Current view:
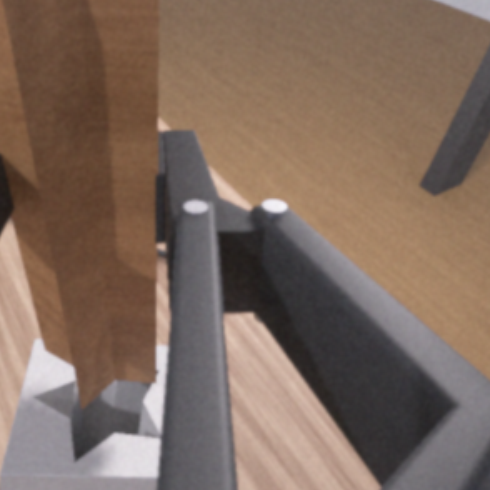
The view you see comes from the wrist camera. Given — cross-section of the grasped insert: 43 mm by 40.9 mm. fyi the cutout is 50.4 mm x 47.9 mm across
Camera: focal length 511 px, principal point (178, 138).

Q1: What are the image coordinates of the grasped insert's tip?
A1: (106, 348)
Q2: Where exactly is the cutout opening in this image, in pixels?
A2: (104, 399)
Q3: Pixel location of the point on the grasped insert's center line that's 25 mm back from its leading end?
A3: (102, 310)
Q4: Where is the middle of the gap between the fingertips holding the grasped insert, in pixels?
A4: (87, 161)
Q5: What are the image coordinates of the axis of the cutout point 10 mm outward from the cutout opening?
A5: (106, 379)
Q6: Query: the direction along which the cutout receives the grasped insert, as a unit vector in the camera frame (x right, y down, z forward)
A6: [-0.13, 0.93, 0.34]
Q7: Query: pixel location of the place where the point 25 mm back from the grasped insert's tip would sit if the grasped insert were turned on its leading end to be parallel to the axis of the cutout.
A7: (112, 293)
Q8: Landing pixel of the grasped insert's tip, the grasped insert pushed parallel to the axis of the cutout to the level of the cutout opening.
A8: (102, 387)
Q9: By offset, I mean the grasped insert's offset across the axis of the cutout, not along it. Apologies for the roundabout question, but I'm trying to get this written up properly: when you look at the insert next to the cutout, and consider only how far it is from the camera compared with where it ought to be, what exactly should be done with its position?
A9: Move it closer to the camera
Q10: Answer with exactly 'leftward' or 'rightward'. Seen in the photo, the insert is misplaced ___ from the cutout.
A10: leftward
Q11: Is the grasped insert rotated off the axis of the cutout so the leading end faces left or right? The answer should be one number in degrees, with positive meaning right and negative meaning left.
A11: +6
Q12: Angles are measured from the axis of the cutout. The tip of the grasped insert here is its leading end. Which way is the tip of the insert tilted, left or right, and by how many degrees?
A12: Right, 6 degrees
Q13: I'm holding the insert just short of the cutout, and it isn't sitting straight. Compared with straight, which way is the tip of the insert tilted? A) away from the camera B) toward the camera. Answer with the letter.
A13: A
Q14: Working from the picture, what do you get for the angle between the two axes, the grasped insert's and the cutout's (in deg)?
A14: 19
